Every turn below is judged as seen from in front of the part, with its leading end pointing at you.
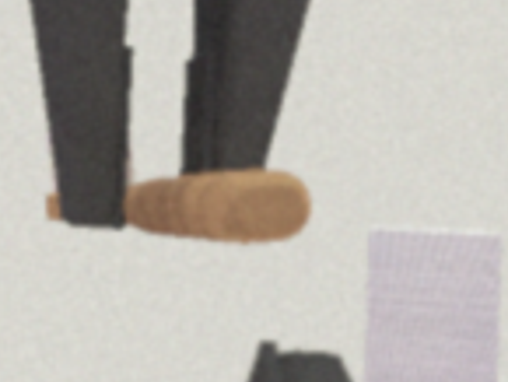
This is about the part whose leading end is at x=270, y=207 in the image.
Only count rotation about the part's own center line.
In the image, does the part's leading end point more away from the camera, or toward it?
toward
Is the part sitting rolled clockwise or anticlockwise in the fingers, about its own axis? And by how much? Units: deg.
anticlockwise, 8°
